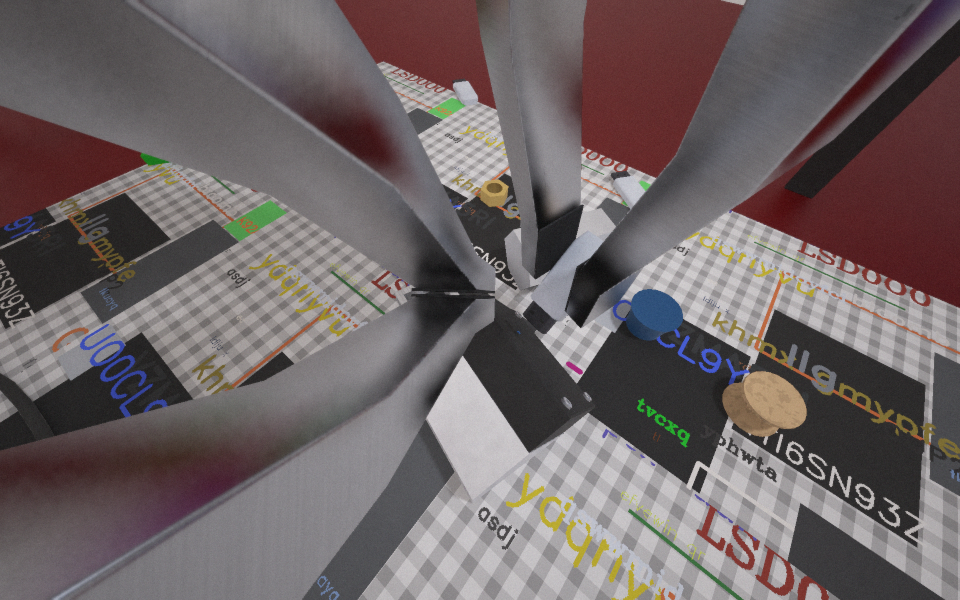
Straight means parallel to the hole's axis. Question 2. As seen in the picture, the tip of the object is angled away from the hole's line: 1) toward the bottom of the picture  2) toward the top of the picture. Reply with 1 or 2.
1

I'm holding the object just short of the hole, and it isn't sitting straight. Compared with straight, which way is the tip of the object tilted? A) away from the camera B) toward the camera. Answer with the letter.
A

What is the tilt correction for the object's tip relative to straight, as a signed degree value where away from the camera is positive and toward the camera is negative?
-5°

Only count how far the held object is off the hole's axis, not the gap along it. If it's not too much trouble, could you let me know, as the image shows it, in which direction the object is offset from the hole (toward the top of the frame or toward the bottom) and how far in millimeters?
Toward the bottom of the frame, 3.2 mm

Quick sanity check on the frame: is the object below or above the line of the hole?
Below
